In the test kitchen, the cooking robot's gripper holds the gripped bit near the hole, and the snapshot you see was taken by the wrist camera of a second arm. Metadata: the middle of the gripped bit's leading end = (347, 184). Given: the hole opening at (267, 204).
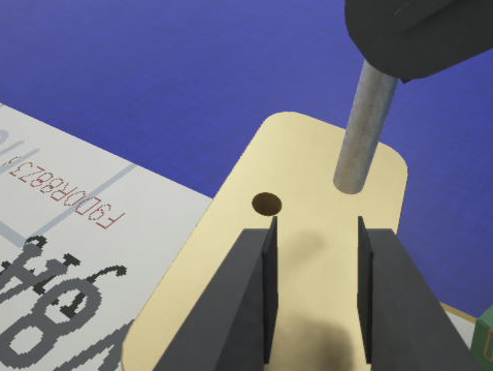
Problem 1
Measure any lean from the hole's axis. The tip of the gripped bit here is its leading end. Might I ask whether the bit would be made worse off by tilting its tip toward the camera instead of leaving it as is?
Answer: No
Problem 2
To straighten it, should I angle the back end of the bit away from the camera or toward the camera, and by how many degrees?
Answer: Away from the camera, 2 degrees
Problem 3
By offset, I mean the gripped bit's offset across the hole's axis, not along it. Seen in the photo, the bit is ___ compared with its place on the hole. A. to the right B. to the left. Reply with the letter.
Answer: A
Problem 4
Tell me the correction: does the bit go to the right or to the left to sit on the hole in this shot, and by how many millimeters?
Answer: To the left, 17.8 millimeters
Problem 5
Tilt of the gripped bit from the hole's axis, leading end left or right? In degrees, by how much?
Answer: Right, 3°
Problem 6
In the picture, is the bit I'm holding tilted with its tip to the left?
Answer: No
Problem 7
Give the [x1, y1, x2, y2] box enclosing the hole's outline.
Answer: [251, 192, 282, 216]
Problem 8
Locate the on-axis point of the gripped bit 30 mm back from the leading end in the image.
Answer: (377, 83)
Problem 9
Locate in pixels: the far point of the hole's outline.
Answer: (271, 193)
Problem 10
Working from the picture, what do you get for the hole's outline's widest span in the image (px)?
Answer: 31 px
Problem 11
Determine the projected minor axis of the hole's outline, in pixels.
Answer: 24 px
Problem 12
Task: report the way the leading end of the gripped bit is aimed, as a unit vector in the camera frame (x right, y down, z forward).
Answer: [-0.16, 0.74, 0.65]
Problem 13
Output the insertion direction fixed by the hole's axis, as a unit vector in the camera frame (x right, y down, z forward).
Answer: [-0.22, 0.74, 0.63]
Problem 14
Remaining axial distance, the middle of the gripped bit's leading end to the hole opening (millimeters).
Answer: 15.1 mm
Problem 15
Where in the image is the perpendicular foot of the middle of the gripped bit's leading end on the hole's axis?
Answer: (276, 163)
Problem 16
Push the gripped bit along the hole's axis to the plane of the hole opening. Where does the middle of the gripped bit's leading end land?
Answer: (332, 223)
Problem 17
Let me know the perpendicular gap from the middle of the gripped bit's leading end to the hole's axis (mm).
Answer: 17.8 mm
